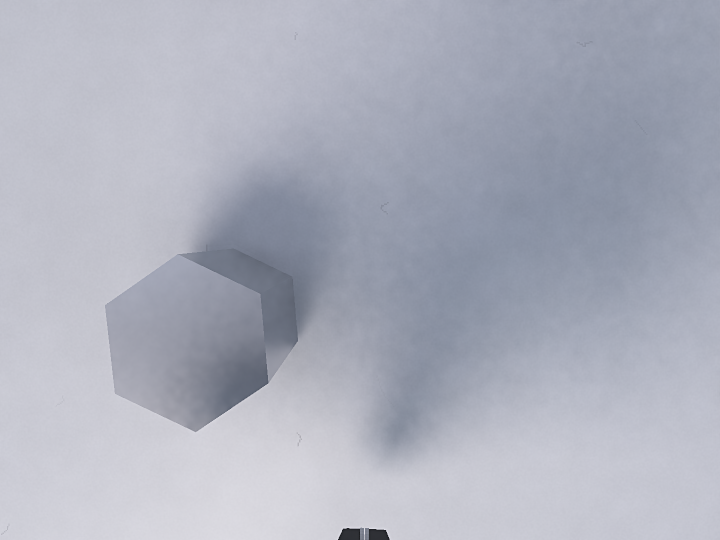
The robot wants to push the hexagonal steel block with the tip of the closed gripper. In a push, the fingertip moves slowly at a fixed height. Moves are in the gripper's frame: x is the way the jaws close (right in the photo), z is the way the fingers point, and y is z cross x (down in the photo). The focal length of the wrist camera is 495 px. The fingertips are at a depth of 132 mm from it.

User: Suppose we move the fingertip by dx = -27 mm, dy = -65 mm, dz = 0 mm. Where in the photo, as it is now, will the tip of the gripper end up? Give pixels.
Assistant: [267, 290]

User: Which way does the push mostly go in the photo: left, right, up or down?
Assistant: up

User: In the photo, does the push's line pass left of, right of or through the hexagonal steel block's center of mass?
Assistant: Right of it

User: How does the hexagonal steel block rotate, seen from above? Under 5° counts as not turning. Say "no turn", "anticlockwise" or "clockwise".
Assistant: anticlockwise

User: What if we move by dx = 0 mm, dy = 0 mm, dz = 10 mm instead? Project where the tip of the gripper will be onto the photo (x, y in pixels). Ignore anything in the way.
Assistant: [364, 512]

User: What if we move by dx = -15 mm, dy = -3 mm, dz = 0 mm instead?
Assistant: [309, 521]

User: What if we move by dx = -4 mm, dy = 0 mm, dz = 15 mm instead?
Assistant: [352, 502]
